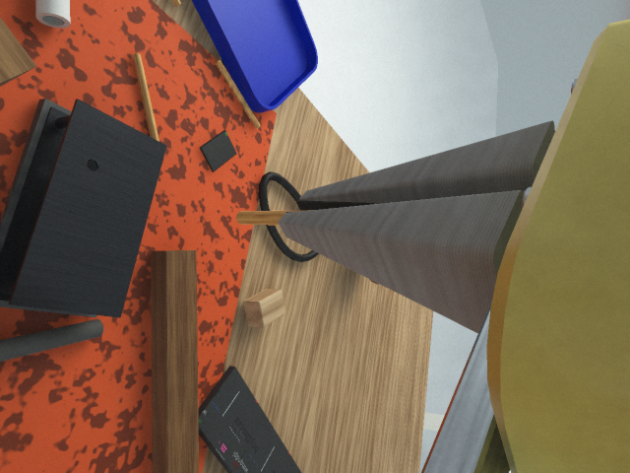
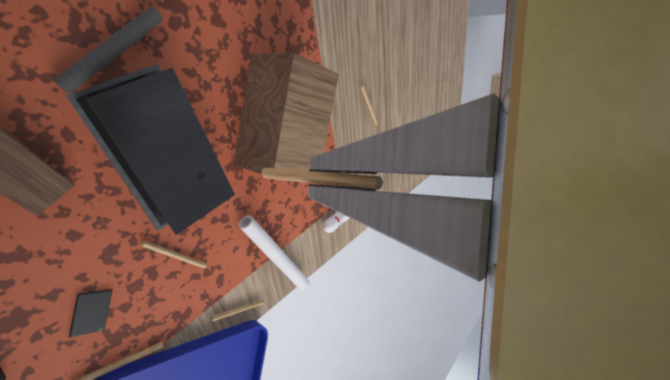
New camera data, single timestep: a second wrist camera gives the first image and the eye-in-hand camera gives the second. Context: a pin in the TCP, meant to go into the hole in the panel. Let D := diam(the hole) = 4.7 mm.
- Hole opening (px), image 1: [93, 165]
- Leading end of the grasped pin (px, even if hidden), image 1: [240, 217]
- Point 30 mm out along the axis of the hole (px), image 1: [132, 159]
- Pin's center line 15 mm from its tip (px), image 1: [271, 217]
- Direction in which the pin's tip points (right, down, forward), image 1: [-0.76, -0.02, 0.65]
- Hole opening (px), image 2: [202, 175]
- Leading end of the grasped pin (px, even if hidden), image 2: [264, 172]
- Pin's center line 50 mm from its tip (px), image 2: [367, 181]
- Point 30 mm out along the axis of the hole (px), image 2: [227, 183]
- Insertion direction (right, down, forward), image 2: [-0.74, -0.18, 0.65]
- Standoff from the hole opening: 88.9 mm
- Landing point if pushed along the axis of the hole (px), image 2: [174, 150]
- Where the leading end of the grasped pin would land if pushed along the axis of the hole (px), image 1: [95, 217]

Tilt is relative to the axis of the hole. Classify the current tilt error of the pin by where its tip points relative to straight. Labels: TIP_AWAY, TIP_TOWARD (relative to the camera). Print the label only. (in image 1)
TIP_AWAY

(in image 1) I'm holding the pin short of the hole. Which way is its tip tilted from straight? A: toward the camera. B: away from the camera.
B

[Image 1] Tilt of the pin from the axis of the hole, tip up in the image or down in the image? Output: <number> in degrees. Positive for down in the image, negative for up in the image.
1

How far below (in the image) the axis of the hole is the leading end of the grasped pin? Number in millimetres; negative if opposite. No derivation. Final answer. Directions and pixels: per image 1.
23.1

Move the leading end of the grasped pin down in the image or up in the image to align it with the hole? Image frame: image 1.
Up
